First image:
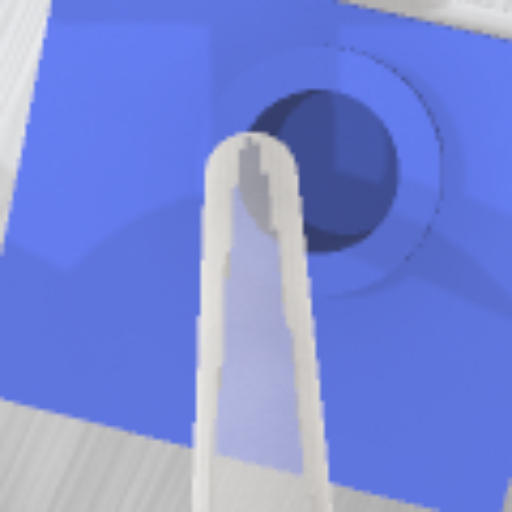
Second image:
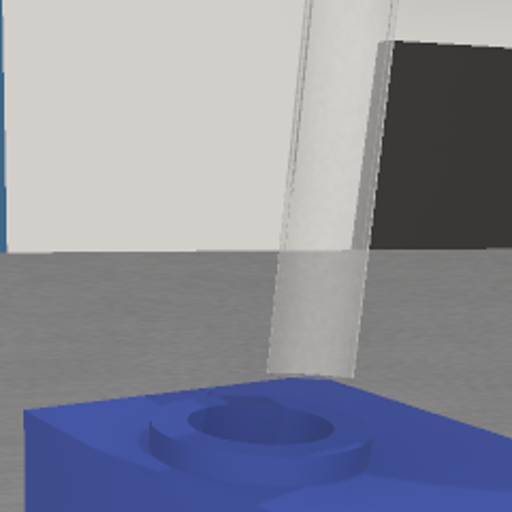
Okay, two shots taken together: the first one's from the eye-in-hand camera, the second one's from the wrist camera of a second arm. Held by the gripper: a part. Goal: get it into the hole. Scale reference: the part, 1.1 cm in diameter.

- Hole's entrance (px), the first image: (317, 172)
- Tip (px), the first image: (251, 177)
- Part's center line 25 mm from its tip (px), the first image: (253, 239)
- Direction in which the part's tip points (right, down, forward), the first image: [0.01, -0.39, 0.92]
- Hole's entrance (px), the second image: (260, 423)
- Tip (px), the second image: (309, 376)
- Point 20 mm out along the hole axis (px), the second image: (275, 267)
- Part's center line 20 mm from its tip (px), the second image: (328, 210)
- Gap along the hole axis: 7.6 mm
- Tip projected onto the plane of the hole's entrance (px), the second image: (302, 434)
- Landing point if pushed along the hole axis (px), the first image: (261, 173)

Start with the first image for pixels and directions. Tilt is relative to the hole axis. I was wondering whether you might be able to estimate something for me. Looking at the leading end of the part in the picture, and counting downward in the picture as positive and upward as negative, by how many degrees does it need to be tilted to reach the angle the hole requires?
+12°

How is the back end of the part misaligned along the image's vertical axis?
Tilted down

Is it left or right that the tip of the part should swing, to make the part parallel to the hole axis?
Right

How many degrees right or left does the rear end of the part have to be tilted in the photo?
9° left.

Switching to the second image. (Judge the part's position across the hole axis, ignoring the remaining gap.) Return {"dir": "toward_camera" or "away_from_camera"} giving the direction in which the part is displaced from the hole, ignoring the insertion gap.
{"dir": "toward_camera"}

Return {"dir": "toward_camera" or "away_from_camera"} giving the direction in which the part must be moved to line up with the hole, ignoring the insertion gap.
{"dir": "away_from_camera"}
